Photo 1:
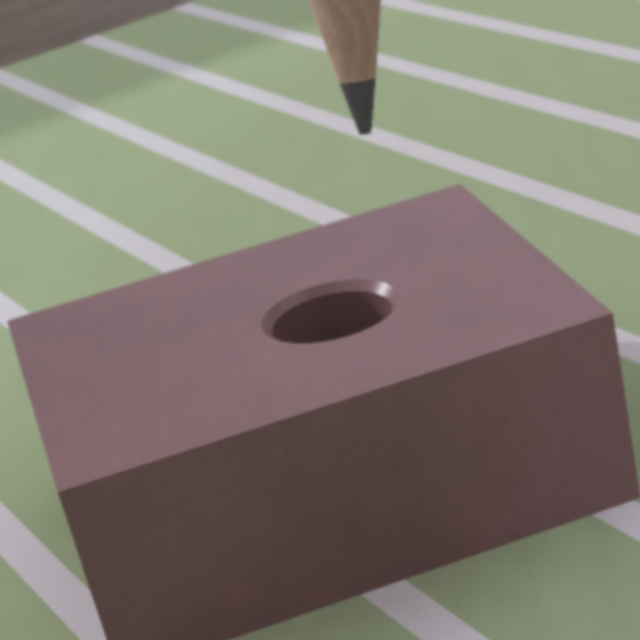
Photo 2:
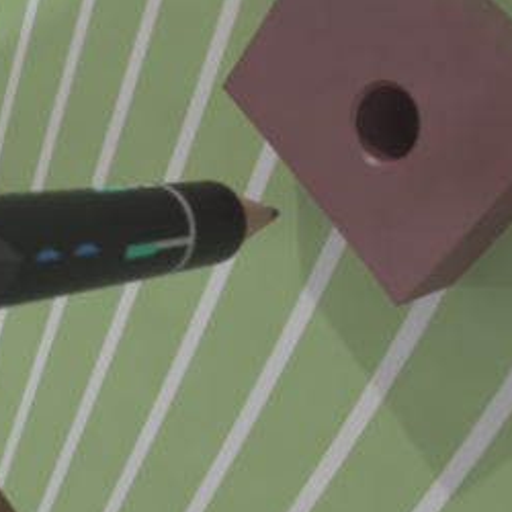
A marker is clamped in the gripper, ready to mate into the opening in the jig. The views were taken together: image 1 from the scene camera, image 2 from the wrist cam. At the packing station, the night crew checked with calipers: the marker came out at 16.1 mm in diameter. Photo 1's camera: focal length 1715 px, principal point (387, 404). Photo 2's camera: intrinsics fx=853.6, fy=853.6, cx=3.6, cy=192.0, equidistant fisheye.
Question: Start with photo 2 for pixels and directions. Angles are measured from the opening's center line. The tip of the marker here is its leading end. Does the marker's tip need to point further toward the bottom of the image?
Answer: No

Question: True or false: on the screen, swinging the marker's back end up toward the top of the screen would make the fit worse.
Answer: True

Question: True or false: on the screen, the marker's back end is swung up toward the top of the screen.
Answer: True

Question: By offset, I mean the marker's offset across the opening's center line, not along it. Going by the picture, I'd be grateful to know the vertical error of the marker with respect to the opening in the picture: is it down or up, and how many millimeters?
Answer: Down, 17.0 mm

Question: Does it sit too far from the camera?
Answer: Yes.

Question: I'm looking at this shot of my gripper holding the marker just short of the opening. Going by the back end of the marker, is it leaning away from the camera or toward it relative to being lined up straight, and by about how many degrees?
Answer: Toward the camera, 12°

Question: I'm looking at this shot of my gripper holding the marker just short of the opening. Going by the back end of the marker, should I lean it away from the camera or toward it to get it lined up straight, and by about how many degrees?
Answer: Away from the camera, 12°

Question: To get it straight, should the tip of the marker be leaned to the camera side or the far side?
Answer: Lean it 12° to the camera side.
